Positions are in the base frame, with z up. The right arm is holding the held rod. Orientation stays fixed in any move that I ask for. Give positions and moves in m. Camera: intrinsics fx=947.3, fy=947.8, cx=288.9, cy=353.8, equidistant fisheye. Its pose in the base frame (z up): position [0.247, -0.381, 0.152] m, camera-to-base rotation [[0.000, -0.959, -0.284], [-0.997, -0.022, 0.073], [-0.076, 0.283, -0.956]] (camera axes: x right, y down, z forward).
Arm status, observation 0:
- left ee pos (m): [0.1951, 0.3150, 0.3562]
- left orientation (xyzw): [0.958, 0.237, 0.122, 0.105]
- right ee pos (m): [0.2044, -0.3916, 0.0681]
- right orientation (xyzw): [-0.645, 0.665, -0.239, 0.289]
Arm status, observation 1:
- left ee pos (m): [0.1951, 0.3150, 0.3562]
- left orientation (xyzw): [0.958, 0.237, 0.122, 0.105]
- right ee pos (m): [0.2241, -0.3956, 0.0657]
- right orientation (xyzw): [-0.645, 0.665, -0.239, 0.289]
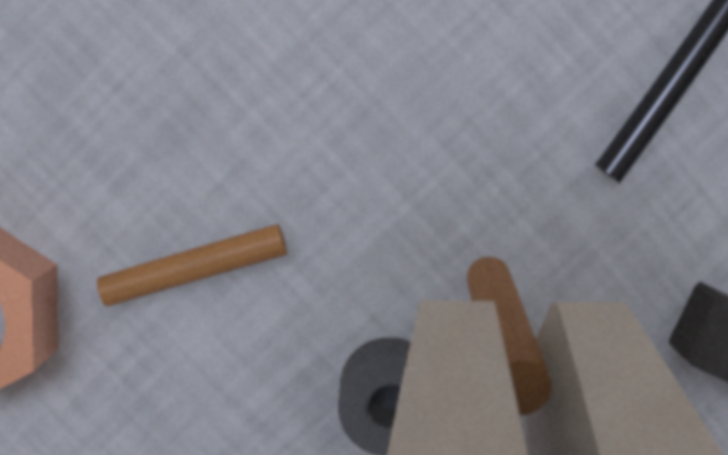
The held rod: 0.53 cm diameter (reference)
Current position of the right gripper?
[0.2241, -0.3956, 0.0657]
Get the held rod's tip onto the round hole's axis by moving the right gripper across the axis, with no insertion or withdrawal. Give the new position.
[0.1965, -0.3858, 0.0657]
